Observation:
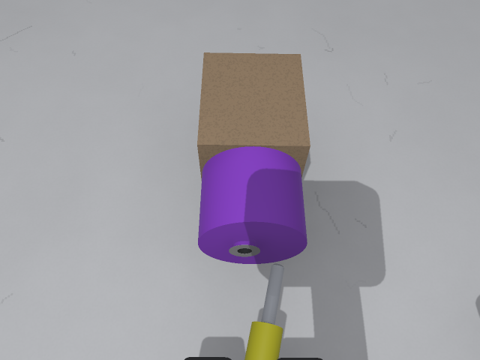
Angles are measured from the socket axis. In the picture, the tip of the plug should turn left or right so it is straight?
left
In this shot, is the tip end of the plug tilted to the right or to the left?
It's tilted to the right.
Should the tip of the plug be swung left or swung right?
It should be swung left.
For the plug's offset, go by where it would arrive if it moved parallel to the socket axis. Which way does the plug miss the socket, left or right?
right
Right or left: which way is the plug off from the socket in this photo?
It's off to the right.
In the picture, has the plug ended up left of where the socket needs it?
No
